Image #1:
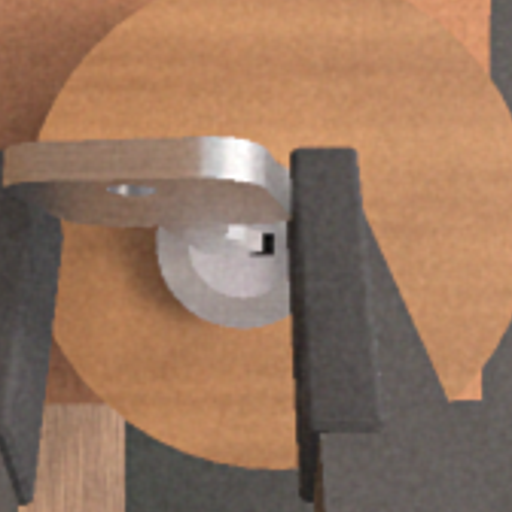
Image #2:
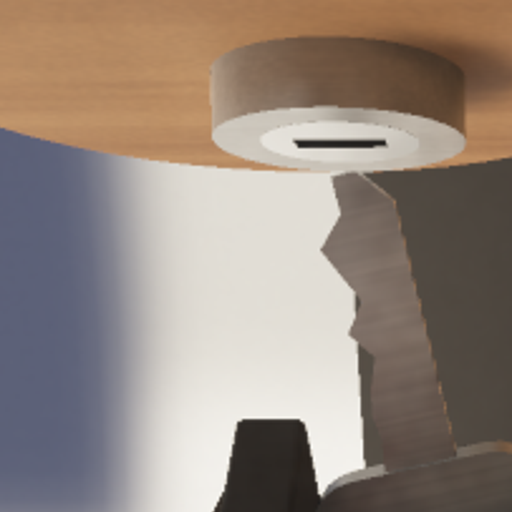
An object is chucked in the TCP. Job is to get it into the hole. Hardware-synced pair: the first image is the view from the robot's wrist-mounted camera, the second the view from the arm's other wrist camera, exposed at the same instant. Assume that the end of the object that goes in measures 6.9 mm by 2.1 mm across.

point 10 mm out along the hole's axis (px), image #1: (243, 258)
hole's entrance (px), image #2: (340, 142)

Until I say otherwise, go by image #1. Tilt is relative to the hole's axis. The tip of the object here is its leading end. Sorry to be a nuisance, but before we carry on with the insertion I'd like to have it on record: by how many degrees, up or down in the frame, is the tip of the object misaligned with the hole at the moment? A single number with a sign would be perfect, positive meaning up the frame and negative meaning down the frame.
-17°

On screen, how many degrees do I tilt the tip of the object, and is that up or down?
17°, up
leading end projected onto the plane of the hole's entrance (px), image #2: (343, 142)
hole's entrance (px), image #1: (243, 244)

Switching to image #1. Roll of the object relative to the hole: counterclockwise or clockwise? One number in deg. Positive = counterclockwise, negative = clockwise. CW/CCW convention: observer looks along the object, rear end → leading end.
0

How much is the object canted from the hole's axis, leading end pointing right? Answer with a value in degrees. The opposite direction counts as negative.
12

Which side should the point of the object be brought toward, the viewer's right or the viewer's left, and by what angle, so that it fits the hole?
The viewer's left, 12°
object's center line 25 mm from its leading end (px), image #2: (417, 456)
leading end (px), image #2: (344, 173)
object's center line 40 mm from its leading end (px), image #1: (142, 177)
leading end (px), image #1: (241, 248)
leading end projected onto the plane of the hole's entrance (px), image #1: (241, 245)

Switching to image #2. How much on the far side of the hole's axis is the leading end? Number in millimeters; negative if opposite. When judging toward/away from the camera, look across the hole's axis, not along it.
-0.2
